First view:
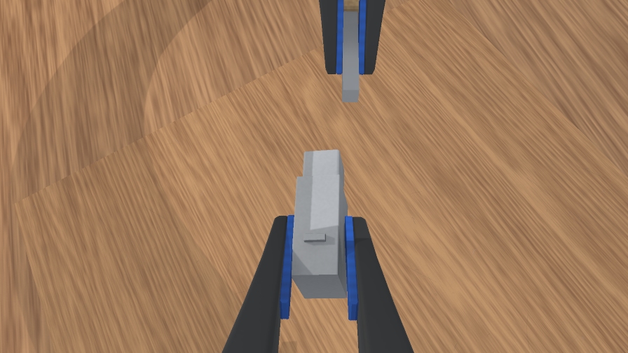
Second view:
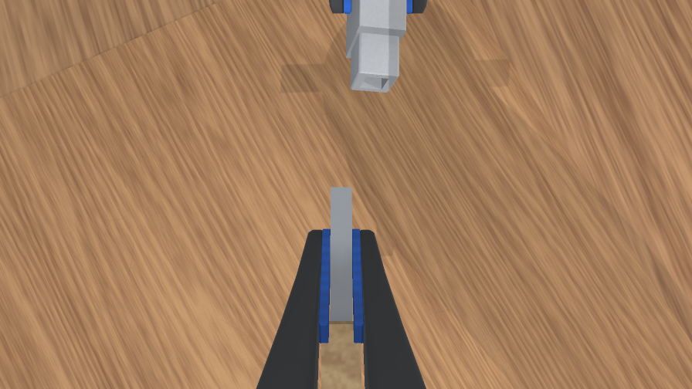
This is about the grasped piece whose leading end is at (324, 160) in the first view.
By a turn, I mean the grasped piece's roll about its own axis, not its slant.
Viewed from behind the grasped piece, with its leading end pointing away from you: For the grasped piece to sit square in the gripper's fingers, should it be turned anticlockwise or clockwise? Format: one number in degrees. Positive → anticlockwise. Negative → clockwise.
-9.6
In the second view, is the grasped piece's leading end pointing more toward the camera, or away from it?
Toward
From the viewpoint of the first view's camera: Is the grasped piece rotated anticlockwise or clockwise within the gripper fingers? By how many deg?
Anticlockwise, 9.6°
